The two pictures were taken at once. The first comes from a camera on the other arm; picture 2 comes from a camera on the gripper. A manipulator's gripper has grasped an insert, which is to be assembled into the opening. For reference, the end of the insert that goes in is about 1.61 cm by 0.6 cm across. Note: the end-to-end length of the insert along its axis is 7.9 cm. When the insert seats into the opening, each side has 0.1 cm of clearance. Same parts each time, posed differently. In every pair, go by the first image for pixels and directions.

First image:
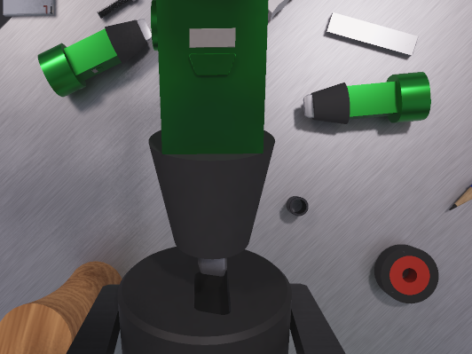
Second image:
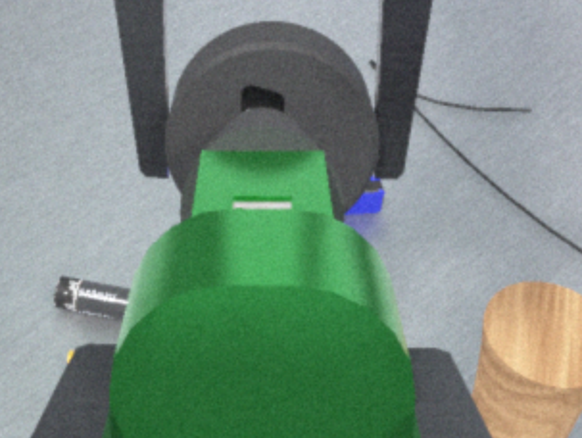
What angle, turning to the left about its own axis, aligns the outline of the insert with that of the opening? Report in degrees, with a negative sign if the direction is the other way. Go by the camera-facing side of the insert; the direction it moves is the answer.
0

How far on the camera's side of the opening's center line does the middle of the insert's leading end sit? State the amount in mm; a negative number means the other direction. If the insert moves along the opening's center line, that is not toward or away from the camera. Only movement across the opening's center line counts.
0

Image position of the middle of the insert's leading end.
(211, 260)

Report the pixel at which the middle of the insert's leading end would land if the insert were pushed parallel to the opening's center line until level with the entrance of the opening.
(211, 290)

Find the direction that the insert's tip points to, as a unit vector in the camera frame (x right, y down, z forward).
[0.01, 0.94, 0.34]

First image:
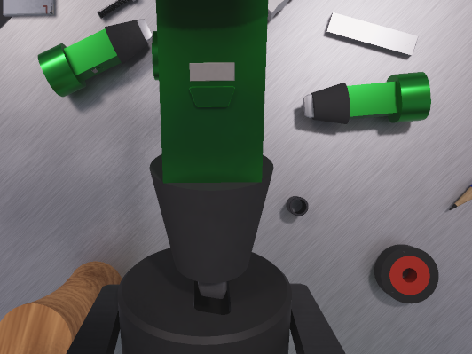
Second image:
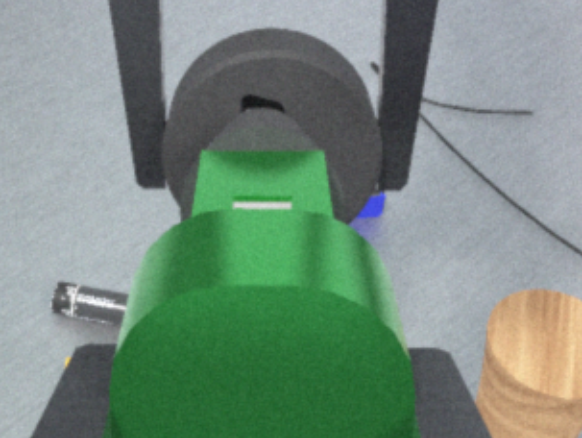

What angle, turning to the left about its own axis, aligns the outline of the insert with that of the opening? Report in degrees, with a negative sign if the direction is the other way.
0

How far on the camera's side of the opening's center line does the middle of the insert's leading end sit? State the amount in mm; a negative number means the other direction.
0

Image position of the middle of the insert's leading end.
(211, 281)

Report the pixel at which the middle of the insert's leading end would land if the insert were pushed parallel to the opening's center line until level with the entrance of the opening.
(211, 290)

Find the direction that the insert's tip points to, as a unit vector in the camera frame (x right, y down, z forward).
[0.01, 0.94, 0.34]

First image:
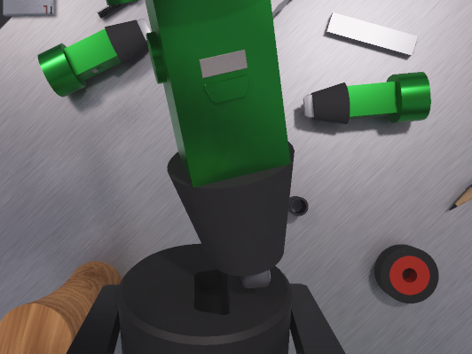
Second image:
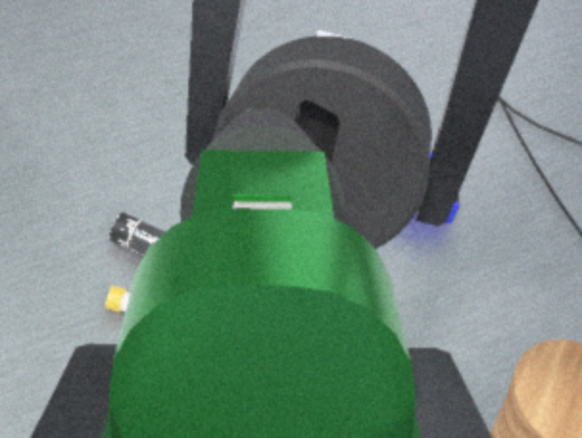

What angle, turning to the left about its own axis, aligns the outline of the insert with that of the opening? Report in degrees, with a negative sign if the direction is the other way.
10

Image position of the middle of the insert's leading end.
(249, 271)

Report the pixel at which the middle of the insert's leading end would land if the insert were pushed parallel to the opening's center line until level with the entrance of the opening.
(248, 290)

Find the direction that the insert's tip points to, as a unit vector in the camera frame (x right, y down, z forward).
[0.19, 0.90, 0.38]

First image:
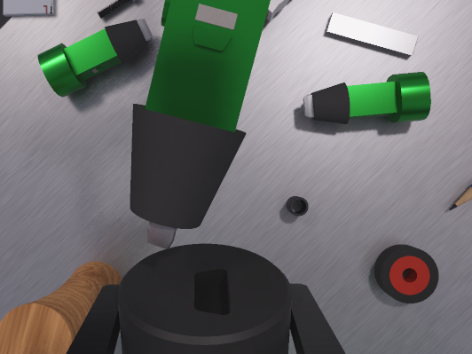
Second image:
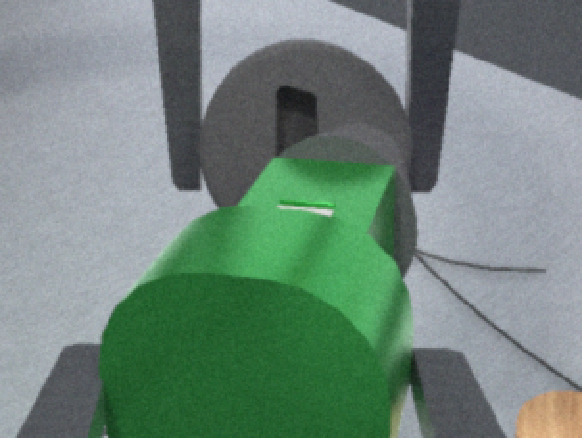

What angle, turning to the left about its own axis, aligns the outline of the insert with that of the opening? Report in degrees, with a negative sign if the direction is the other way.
0

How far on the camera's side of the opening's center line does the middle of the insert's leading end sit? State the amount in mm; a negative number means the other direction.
-4

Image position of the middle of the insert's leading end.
(159, 237)

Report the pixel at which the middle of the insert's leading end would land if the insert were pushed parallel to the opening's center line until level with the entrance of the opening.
(161, 281)

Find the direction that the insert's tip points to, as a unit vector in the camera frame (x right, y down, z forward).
[-0.25, 0.96, 0.15]

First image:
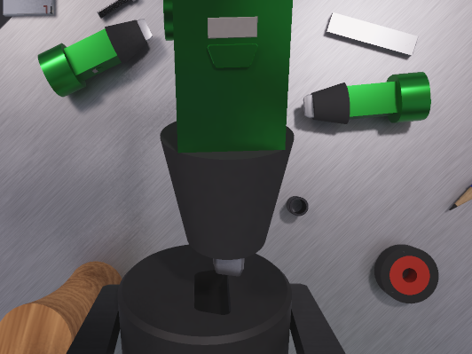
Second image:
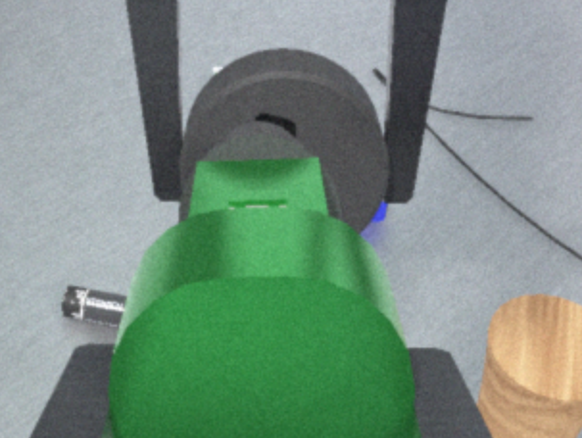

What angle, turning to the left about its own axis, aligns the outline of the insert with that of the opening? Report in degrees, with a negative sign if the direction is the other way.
2

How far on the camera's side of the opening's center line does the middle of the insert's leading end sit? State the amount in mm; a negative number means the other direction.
3

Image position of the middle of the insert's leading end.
(225, 258)

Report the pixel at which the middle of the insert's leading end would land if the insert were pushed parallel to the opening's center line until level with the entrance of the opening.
(225, 299)

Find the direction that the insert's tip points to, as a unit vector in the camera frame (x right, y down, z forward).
[0.02, 0.93, 0.38]

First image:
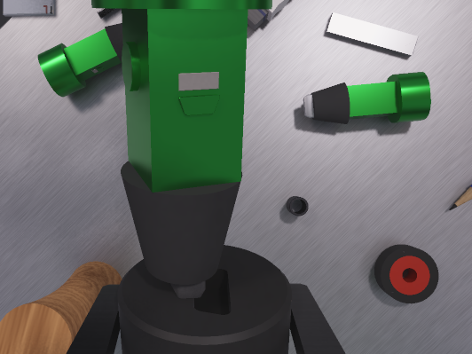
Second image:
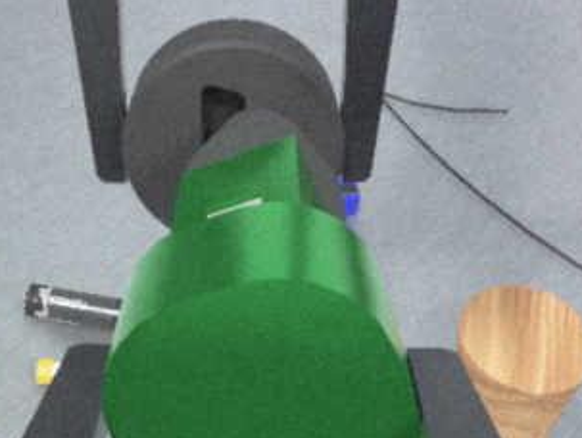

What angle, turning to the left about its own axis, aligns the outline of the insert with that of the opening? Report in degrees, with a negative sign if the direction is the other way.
21

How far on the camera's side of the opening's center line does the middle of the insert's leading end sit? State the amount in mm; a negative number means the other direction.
-3

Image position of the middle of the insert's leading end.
(181, 283)

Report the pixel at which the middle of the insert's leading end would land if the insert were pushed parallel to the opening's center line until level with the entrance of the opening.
(181, 284)

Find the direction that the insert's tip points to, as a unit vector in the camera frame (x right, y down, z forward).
[-0.01, 0.94, 0.33]
